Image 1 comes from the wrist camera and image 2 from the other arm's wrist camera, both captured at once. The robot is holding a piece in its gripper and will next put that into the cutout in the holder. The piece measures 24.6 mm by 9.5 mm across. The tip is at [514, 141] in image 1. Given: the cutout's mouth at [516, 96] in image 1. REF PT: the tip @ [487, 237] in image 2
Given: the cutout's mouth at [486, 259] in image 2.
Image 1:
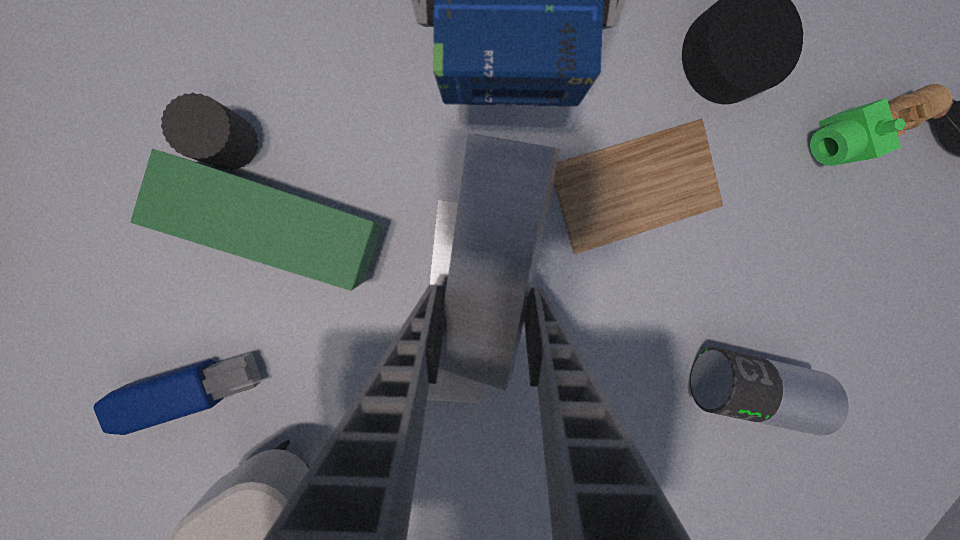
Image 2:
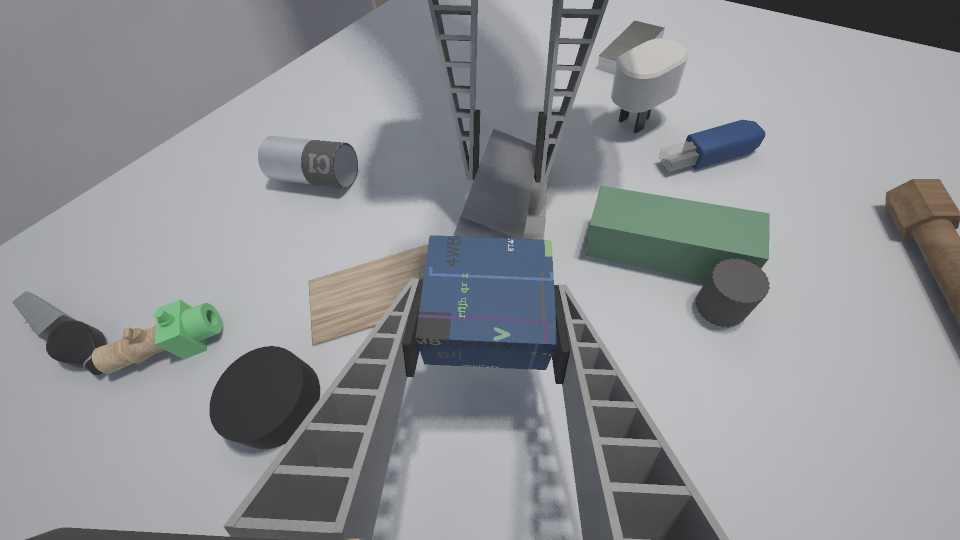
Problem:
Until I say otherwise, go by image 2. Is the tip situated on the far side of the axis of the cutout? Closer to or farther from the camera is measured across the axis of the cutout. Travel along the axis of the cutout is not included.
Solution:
yes
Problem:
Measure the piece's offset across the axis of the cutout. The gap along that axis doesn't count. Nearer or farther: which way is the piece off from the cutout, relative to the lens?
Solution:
Farther
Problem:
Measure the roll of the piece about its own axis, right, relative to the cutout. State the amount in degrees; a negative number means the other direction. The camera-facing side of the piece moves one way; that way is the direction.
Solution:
17
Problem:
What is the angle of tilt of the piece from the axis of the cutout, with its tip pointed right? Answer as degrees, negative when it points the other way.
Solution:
-8
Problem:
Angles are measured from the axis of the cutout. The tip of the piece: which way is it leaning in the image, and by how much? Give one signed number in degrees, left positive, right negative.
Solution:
8°
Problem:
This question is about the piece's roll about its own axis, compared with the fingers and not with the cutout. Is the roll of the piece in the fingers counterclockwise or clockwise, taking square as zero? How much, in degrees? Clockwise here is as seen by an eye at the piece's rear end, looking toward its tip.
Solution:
18° counterclockwise
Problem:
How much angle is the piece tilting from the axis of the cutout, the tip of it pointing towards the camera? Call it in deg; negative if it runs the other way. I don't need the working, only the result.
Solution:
15
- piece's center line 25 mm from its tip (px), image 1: [499, 227]
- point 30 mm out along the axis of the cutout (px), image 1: [513, 207]
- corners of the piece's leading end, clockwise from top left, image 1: [467, 133], [479, 134], [560, 148], [555, 148]
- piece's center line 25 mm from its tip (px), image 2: [497, 200]
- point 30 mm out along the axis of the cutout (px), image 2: [489, 195]
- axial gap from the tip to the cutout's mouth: 11.4 mm
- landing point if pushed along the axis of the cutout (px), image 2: [486, 263]
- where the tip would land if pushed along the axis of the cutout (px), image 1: [515, 99]
